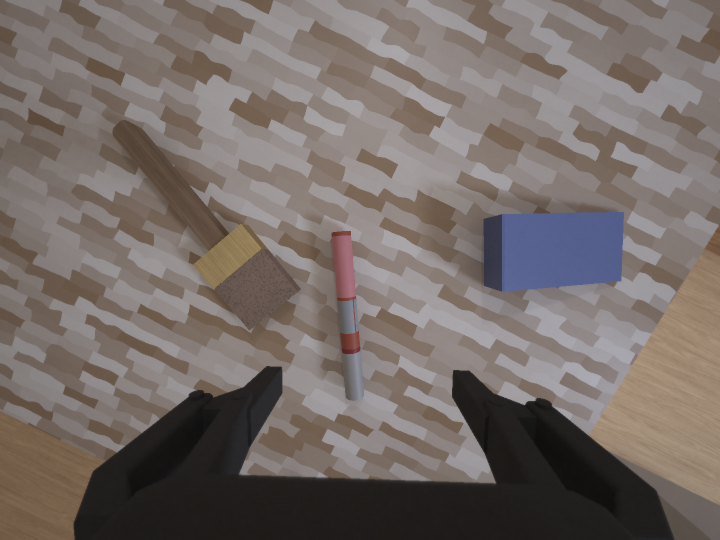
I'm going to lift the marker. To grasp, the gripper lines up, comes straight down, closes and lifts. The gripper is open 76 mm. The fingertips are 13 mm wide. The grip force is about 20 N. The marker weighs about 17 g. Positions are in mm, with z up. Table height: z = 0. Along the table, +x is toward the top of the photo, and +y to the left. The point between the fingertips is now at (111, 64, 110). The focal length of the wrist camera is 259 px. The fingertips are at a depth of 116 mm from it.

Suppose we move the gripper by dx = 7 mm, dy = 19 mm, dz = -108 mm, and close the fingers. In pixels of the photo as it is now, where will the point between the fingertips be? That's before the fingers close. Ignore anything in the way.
(345, 310)

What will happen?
It's held firmly, and lifts cleanly.

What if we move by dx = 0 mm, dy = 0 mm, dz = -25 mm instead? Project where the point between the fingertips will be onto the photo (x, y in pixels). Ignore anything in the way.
(367, 358)

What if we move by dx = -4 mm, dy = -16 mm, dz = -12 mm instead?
(399, 378)

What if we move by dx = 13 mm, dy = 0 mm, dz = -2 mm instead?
(366, 352)

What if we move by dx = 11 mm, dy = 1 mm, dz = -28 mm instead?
(364, 337)

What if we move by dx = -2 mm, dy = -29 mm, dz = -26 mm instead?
(420, 360)

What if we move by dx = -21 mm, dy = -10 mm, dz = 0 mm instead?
(389, 427)

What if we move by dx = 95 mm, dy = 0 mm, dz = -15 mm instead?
(367, 174)

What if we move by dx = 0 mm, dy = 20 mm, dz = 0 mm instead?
(321, 380)
